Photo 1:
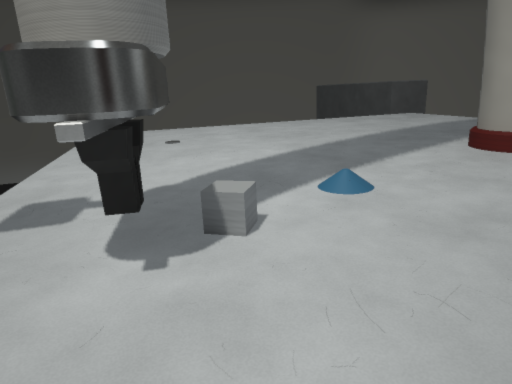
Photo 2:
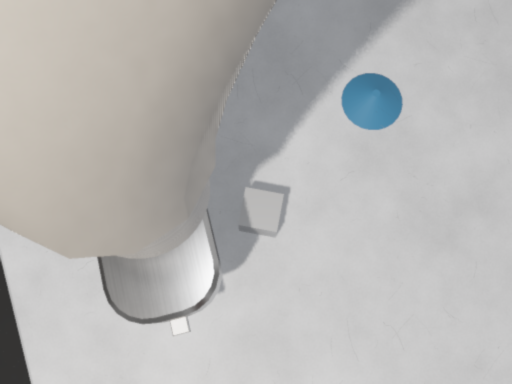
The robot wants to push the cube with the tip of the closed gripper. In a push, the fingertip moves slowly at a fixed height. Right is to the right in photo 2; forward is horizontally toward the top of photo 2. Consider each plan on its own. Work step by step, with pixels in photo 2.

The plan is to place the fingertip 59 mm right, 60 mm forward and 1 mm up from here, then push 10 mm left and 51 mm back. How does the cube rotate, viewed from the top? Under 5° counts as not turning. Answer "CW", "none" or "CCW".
Center of mass: [260, 213]
Path: [266, 124] to [250, 204]
Looking along the push, its line passes 7 mm right of the center of mass.
Pushing on the right turns it counterclockwise.
Answer: CCW

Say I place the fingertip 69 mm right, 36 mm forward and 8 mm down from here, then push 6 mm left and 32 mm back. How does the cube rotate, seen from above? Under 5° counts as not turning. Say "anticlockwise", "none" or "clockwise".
Center of mass: [260, 213]
Path: [282, 164] to [273, 215]
Looking along the push, its line passes 7 mm left of the center of mass.
Pushing on the left turns it clockwise.
Answer: clockwise

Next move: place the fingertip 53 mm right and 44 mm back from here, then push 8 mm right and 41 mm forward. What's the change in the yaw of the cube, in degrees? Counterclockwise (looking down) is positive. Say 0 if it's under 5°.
Center of mass: [260, 213]
Path: [257, 294] to [270, 224]
Looking along the push, its line passes 7 mm right of the center of mass.
Pushing on the right turns it counterclockwise.
Answer: 25

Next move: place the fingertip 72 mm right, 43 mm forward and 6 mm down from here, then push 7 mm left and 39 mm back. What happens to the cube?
Center of mass: [260, 213]
Path: [287, 152] to [276, 213]
Looking along the push, its line passes 9 mm left of the center of mass.
Pushing on the left turns it clockwise.
Answer: It slides, and turns clockwise by about 65° (seen from above).

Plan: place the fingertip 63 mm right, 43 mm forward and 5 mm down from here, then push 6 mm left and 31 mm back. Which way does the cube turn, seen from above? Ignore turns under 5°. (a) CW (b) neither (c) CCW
Center of mass: [260, 213]
Path: [272, 152] to [263, 200]
The line of the push goes through the center of mass.
That leaves almost no lever to turn it.
Answer: b
